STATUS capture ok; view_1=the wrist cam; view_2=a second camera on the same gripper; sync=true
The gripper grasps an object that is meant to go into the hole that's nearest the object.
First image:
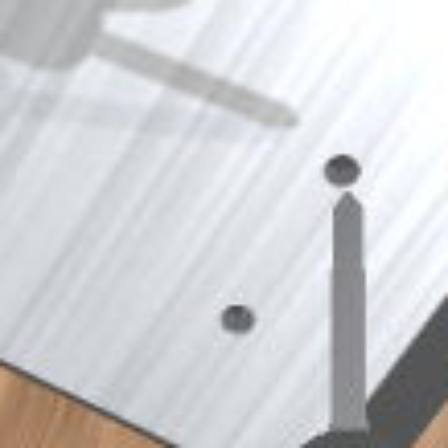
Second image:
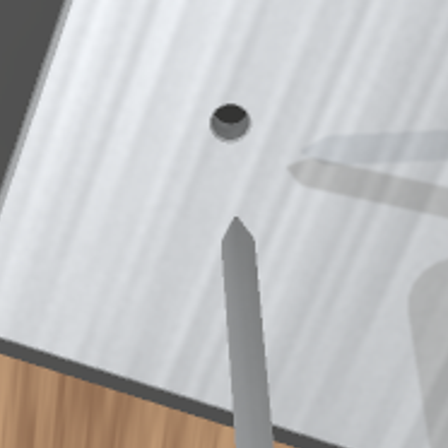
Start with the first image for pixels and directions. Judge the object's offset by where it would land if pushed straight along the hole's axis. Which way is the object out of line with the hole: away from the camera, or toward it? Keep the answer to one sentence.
It is out of line toward the camera.
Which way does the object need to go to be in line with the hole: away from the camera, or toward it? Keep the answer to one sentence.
It needs to go away from the camera.
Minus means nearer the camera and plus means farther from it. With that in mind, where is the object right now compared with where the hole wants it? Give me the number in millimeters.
-2.8 mm
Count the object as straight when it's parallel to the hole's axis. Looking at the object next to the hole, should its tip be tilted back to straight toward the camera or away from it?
Its tip should be tilted back toward the camera.
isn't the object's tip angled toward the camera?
no
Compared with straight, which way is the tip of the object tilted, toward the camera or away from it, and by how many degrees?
Away from the camera, 3°
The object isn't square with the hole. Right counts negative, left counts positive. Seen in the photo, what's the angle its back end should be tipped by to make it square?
-2°
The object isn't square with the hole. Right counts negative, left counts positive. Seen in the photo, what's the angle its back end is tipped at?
2°
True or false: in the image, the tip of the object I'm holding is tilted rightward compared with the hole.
True
